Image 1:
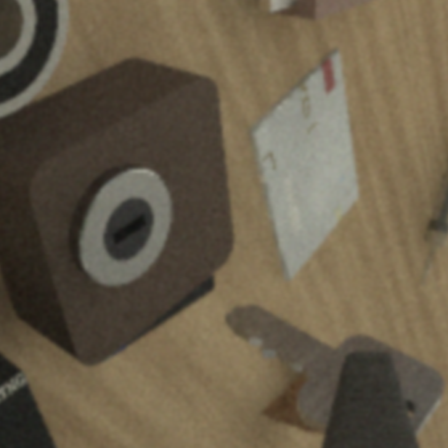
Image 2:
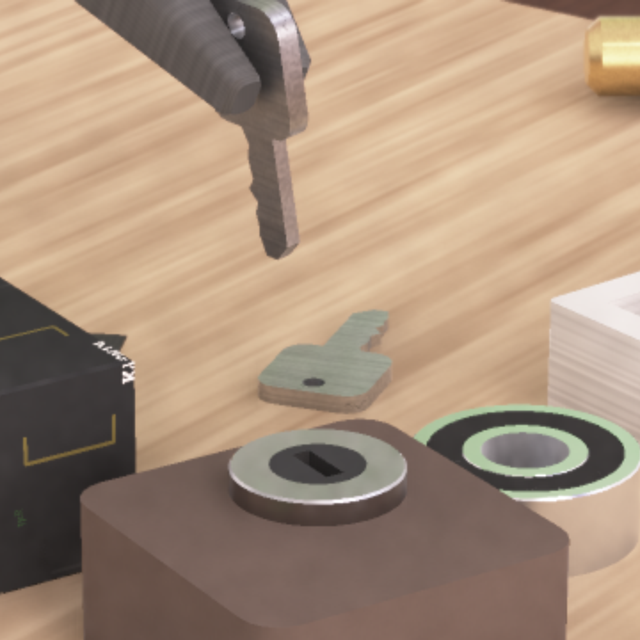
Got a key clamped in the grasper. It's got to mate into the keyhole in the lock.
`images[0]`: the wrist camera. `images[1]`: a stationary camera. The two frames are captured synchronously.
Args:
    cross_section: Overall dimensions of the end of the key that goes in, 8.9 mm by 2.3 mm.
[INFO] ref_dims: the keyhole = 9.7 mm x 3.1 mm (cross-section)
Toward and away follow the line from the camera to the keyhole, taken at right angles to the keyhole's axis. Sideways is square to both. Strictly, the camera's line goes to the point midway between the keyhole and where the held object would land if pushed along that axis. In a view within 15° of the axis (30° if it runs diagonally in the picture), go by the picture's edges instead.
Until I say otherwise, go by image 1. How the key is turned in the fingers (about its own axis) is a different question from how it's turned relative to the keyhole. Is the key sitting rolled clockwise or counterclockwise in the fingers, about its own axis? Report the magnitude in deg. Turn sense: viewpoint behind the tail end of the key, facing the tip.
0°
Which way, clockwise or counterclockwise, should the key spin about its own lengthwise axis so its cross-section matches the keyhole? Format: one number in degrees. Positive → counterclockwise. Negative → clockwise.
-5
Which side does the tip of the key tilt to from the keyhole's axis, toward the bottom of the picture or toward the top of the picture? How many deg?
up, 6°
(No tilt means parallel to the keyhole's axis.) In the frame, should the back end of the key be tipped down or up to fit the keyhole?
up
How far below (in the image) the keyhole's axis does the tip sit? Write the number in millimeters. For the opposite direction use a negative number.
6.6
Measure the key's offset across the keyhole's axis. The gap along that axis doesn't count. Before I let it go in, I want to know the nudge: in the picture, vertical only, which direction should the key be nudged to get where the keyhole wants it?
Up
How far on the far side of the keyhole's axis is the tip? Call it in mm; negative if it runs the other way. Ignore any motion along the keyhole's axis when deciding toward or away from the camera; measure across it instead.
-1.2
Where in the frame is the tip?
[230, 314]
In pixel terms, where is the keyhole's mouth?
[129, 229]
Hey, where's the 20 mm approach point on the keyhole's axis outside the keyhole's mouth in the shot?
[197, 262]
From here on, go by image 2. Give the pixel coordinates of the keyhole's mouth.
[317, 464]
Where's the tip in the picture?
[278, 255]
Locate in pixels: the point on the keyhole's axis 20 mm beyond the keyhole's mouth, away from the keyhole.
[318, 342]
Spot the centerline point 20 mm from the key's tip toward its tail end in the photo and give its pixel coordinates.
[261, 132]
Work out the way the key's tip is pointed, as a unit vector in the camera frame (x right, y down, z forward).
[0.15, 0.88, 0.46]
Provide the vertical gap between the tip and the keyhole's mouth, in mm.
32.7 mm
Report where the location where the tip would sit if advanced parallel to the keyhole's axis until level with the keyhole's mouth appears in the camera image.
[278, 455]
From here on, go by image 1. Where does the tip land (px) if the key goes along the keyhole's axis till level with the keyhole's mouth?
[112, 254]
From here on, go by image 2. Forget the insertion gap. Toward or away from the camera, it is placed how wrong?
Too far away from the camera
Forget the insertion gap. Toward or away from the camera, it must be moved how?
Toward the camera
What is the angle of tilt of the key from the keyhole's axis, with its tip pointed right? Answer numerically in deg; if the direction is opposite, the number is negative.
7
